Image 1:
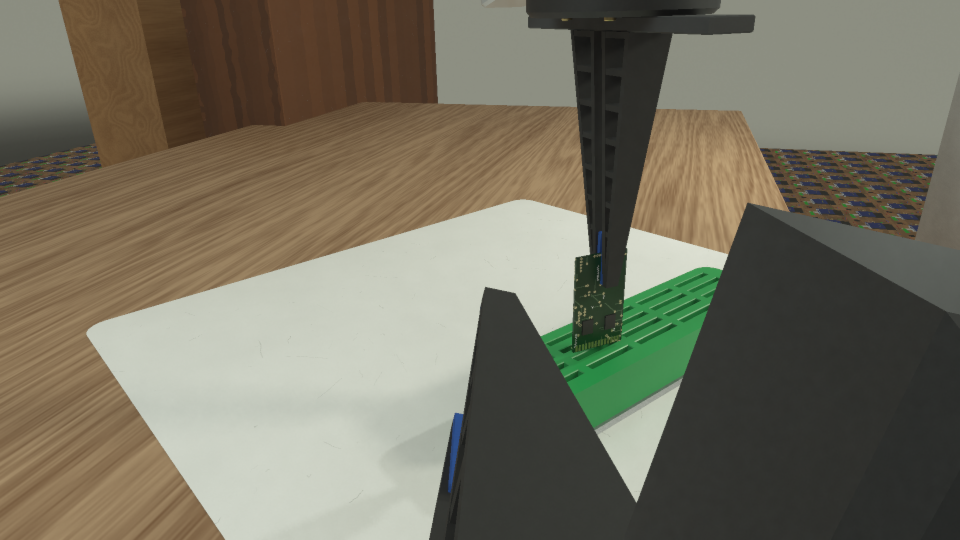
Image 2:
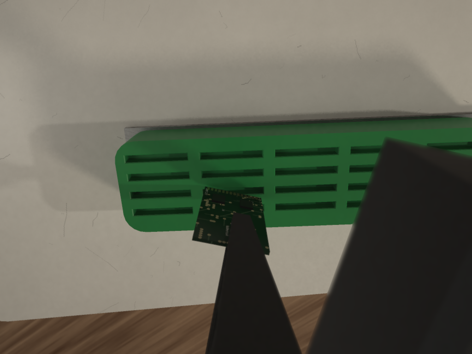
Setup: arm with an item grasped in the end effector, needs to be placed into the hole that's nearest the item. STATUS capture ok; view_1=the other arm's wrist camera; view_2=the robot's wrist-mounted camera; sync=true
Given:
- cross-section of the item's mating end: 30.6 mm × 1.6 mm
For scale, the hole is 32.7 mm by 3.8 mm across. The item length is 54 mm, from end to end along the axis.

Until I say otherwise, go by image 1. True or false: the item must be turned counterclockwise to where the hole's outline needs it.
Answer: True

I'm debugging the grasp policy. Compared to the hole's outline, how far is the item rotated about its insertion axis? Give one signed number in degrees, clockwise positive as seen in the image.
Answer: 15°
